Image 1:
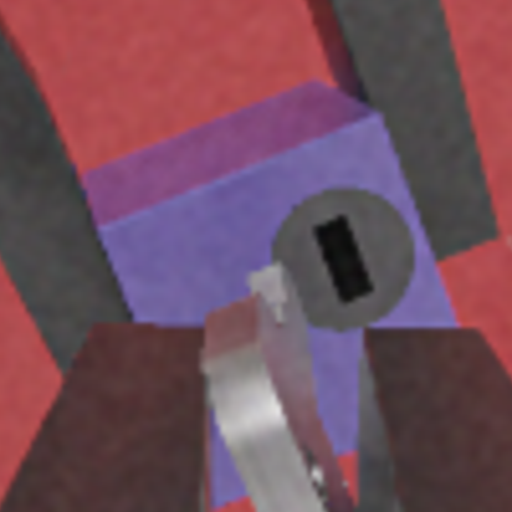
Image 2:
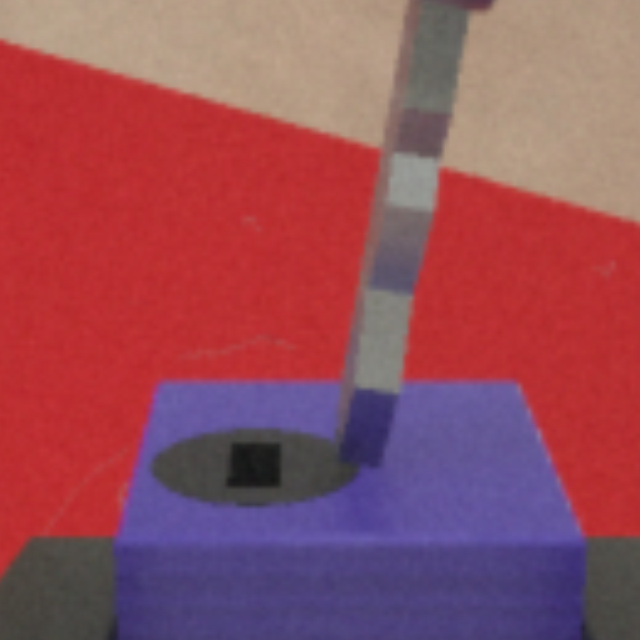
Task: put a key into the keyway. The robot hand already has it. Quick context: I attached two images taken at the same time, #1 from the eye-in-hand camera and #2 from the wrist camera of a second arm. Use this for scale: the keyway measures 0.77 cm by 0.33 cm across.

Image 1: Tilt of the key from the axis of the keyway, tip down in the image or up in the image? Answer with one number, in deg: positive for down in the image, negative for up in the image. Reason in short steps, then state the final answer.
Tip at (276, 285)
30 mm back along its center line: (284, 408)
If it were straight, that would be at (344, 382)
The difference has a component of 24.4 px down in the image
At about 13.72 px/mm, that's 24.4 / 13.72 = 1.8 mm
Its rear end leans asin(1.8 / 30) = 3° that way, so its tip points up in the image
Final answer: -3
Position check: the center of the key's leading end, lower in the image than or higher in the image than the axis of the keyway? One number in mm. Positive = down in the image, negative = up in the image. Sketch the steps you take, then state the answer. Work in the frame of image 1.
Tip at (276, 285), keyway at (343, 259)
Gap along the axis ≈ 0.6 mm
Pushed straight in, it lands at (275, 284)
Its miss has a component of 22.2 px down in the image
Scale that way ≈ 10.98 px/mm
Offset = 22.2 / 10.98 = 2.0 mm
Final answer: 2.0
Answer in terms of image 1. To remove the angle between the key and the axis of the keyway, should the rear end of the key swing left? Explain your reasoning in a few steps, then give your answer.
Tip at (276, 285)
30 mm back along its center line: (284, 408)
If it were straight, that would be at (344, 382)
The difference has a component of 59.9 px left
At about 14.04 px/mm, that's 59.9 / 14.04 = 4.3 mm
Its rear end leans asin(4.3 / 30) = 8° that way, so its tip points right
Final answer: No
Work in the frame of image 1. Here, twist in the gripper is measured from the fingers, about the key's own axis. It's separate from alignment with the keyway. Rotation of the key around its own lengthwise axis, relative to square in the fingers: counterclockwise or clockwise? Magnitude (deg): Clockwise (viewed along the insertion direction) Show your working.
Across its tip, its midline runs from (261, 291) to (291, 279)
Square in the fingers, that would run from (260, 285) to (292, 285)
So it's rolled about 24° counterclockwise
Final answer: 24° counterclockwise
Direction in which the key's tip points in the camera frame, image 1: [-0.01, -0.24, 0.97]
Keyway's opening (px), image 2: (255, 465)
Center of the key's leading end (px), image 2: (356, 458)
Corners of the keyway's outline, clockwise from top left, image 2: (231, 443), (281, 443), (280, 488), (226, 488)
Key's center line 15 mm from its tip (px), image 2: (398, 228)
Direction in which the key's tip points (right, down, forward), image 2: [-0.15, 0.94, 0.32]
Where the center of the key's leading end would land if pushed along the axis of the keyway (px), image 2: (356, 467)
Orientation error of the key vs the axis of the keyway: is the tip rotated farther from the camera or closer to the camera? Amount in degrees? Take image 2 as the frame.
0°
